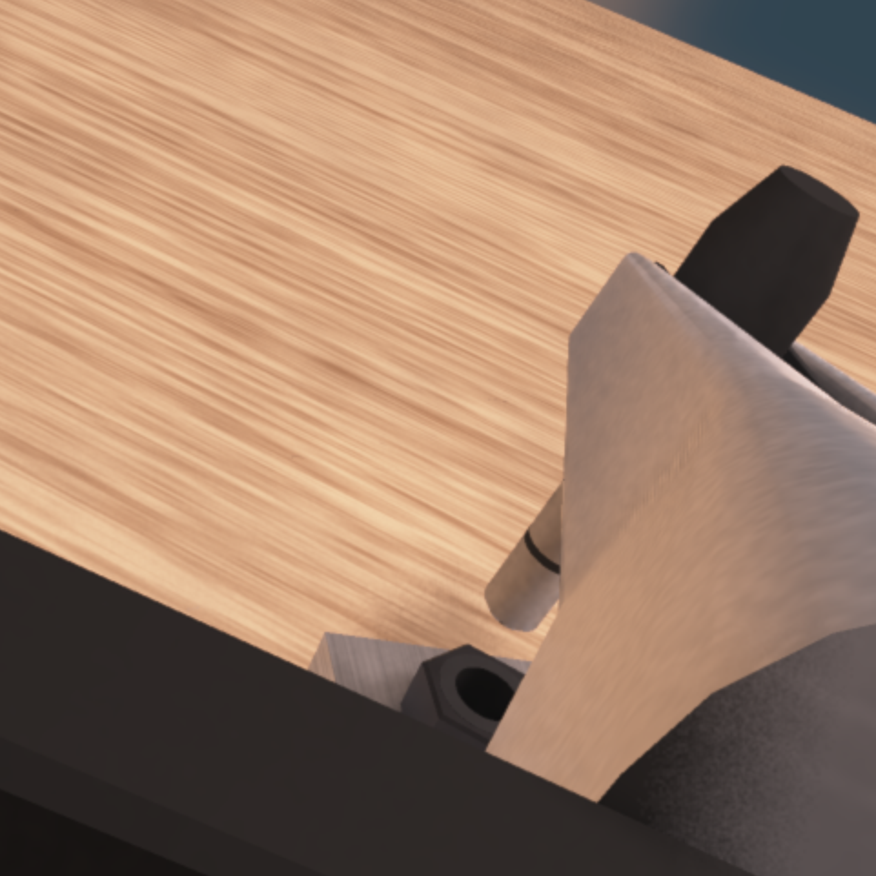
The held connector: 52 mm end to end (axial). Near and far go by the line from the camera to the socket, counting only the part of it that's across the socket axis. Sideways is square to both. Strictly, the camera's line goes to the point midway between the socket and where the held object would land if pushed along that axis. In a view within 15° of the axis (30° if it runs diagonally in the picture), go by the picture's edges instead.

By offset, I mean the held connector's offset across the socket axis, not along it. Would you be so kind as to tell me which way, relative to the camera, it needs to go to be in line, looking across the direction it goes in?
Toward the camera
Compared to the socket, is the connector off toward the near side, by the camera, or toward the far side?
Toward the far side, 2.2 mm.
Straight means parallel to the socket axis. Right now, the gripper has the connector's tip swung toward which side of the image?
Left
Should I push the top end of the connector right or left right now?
Left
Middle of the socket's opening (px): (486, 694)
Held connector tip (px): (507, 612)
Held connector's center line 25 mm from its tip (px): (641, 431)
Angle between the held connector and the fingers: 83.4°
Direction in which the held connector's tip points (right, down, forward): [-0.44, 0.79, 0.43]
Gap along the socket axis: 8.3 mm
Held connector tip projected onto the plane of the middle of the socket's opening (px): (475, 671)
